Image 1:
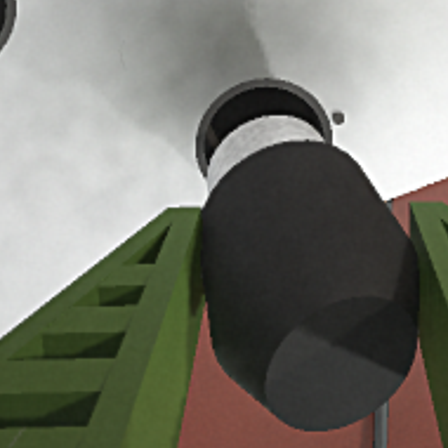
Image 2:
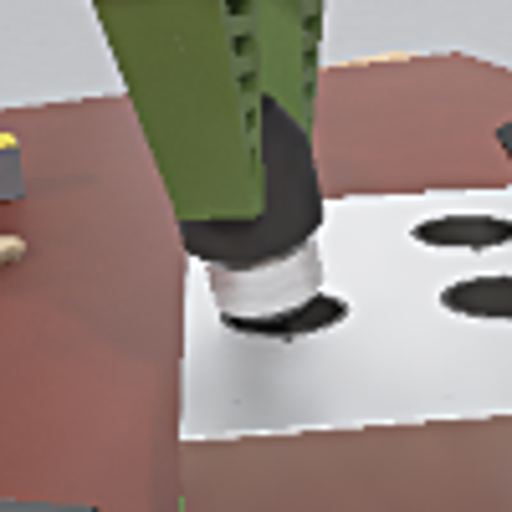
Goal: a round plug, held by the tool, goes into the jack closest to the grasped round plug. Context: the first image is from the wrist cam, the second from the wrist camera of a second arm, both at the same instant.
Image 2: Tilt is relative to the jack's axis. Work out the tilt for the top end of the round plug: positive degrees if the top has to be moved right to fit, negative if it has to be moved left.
+9.3°

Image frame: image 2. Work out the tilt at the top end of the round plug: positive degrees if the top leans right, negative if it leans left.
-9.3°

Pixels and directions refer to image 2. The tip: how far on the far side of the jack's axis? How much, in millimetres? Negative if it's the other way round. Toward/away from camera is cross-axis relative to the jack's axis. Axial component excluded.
1

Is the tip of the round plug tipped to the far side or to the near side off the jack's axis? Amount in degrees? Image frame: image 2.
7.8° to the far side

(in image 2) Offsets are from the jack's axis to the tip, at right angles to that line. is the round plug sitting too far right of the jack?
no

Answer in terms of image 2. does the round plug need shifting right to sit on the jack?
yes

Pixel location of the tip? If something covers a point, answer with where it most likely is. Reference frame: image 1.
(265, 162)

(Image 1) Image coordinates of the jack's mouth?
(265, 144)

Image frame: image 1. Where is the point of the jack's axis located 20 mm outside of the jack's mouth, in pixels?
(271, 216)

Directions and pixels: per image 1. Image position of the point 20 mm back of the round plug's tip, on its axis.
(301, 254)

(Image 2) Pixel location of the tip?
(272, 301)

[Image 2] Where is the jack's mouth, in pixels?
(285, 312)

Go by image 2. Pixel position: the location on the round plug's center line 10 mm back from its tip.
(259, 249)

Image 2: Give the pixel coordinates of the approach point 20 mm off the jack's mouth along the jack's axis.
(278, 197)

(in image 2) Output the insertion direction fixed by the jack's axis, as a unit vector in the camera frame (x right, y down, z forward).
[0.03, 0.96, 0.29]

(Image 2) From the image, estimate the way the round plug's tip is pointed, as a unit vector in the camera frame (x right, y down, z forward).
[0.17, 0.89, 0.43]

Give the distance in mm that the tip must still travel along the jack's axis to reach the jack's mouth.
2 mm

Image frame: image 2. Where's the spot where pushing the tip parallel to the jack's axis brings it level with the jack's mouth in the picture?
(273, 312)

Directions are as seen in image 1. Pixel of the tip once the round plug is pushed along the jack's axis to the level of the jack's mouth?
(265, 156)

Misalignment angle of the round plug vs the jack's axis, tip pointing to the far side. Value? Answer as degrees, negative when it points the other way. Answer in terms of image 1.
-7.5
